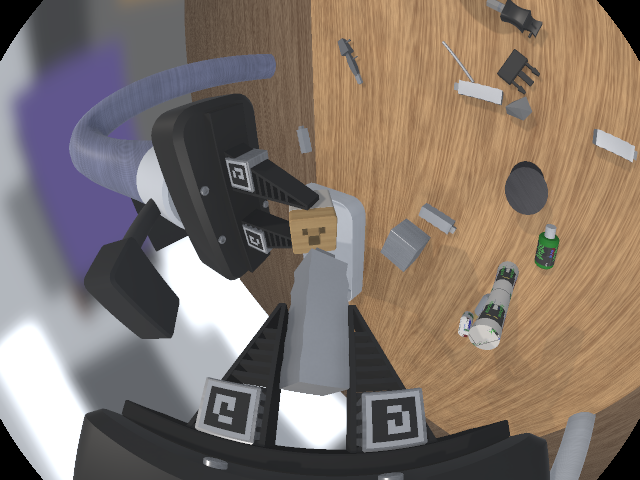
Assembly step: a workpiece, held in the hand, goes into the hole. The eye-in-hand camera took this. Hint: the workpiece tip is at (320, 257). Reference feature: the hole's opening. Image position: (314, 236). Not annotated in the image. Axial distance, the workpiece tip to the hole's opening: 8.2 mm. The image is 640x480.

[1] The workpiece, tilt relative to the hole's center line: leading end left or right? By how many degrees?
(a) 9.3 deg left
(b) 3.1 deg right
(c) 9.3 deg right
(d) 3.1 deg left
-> c
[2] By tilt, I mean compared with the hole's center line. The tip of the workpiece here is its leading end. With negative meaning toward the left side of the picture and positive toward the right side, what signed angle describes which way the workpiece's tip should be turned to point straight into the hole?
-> -9.3°
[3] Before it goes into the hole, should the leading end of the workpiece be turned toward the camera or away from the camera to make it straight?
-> toward
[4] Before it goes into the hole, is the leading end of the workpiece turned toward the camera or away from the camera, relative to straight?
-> away
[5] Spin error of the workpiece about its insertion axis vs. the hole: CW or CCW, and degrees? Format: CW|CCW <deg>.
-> CW 29.8
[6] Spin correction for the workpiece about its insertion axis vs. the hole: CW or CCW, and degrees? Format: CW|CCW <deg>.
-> CCW 29.8
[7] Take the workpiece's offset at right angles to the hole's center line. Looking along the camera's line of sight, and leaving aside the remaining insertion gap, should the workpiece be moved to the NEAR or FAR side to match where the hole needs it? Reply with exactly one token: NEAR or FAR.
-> NEAR
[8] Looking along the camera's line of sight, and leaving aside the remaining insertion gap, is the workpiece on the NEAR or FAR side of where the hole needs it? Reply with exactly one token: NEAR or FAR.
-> FAR
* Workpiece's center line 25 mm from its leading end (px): (318, 305)
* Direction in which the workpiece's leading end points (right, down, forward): [0.05, -0.65, 0.75]
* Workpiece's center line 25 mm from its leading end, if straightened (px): (329, 305)
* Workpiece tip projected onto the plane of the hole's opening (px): (318, 244)
